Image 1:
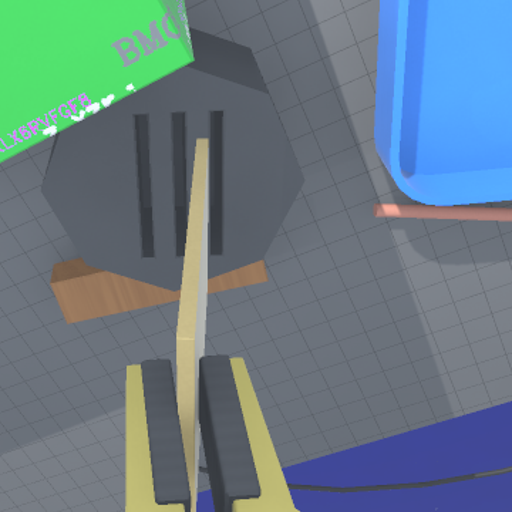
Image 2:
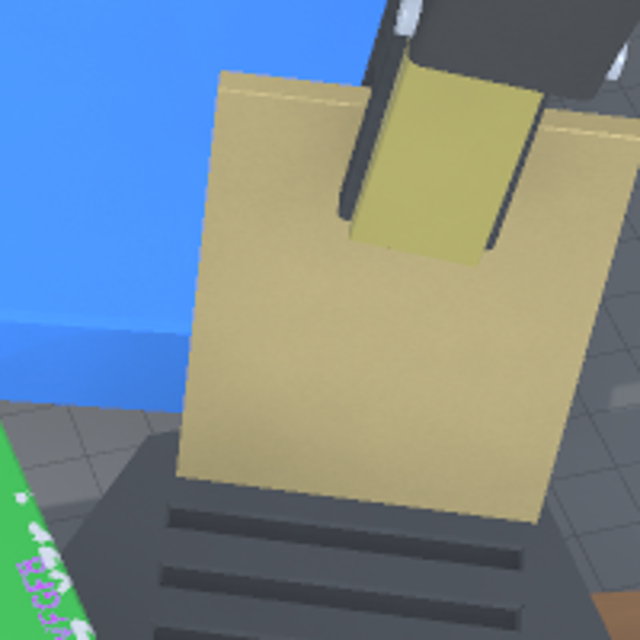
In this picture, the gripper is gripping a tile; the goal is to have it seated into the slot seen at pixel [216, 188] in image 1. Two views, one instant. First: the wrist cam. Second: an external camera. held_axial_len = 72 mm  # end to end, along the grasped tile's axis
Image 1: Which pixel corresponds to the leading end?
(202,217)
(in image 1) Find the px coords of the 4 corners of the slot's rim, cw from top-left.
(210,112), (223,111), (222,256), (210,256)
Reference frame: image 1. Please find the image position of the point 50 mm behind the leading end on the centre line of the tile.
(192,350)
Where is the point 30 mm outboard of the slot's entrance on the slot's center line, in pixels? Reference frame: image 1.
(227,249)
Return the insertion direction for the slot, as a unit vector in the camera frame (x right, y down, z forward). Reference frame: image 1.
[0.06, -0.48, 0.87]
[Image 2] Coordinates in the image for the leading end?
(356,491)
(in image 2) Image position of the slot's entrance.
(344,536)
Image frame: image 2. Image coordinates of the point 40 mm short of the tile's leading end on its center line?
(394,293)
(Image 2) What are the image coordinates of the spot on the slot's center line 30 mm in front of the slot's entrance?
(373,380)
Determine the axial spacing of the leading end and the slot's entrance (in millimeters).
15 mm
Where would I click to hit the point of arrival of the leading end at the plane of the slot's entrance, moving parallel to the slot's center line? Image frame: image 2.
(342,565)
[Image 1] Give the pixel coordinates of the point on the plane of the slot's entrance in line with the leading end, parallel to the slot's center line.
(198,189)
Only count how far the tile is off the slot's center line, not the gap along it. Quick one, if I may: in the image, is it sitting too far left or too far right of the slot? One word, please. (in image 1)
left
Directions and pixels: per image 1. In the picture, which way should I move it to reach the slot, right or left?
right
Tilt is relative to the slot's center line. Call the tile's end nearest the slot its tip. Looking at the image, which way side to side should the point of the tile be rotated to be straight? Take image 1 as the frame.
Left
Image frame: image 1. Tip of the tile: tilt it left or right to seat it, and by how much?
Left by 6°
